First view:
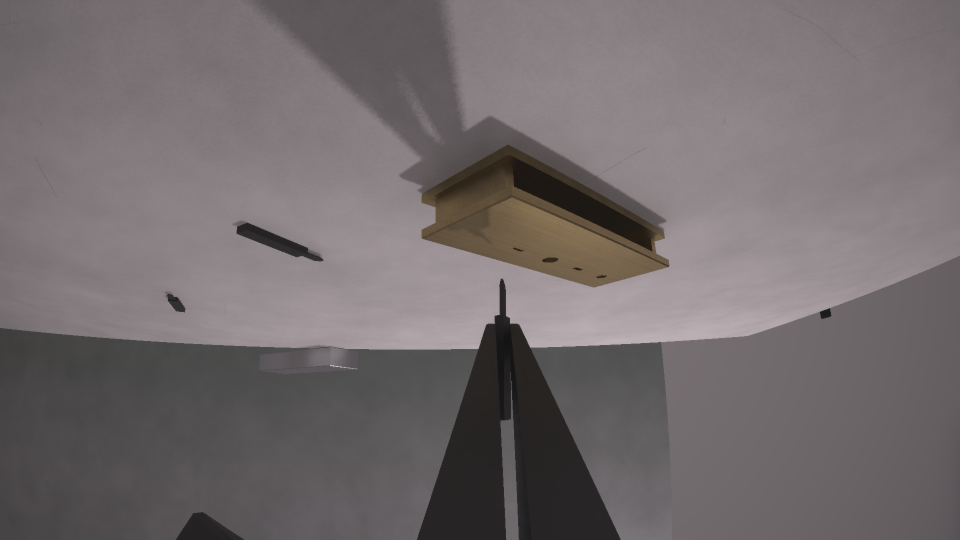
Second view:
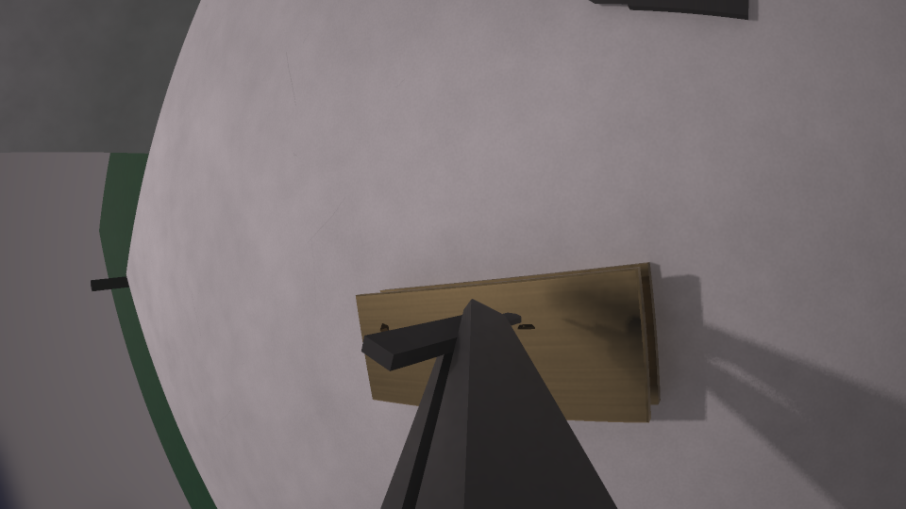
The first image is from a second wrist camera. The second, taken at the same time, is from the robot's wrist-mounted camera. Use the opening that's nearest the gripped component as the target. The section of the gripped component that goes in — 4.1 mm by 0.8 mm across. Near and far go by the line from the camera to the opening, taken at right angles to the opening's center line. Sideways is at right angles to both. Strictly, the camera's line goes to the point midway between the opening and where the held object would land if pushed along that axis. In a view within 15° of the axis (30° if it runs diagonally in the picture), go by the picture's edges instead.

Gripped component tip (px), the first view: (502, 279)
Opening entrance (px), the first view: (518, 249)
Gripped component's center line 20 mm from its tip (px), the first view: (502, 350)
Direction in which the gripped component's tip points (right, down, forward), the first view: [0.00, -0.97, 0.26]
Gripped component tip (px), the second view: (518, 315)
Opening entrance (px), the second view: (526, 326)
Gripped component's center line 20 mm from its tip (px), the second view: (460, 331)
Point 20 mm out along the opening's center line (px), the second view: (477, 349)
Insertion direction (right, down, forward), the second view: [0.59, -0.07, 0.81]
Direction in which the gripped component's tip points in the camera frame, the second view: [0.60, -0.02, 0.80]
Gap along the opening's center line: 8.3 mm
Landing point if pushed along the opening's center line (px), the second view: (535, 308)
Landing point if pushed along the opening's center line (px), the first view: (500, 251)
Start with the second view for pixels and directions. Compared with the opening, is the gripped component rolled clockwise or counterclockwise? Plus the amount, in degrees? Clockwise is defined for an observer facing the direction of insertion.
25.3 degrees clockwise
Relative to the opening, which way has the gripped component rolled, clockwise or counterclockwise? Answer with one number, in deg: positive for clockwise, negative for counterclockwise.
25.3
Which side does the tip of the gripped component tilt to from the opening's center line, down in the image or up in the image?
Down
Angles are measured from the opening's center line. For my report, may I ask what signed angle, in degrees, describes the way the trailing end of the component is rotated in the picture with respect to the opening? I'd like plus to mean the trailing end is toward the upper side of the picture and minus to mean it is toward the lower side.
+3.1°
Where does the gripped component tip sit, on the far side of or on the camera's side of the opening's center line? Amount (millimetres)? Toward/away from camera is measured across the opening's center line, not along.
4.1 mm to the camera's side
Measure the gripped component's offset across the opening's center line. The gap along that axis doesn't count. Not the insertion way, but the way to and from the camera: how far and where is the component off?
4.1 mm too close to the camera
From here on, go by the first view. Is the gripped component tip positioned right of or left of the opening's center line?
Left
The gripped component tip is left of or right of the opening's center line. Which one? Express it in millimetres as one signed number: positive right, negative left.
-5.0
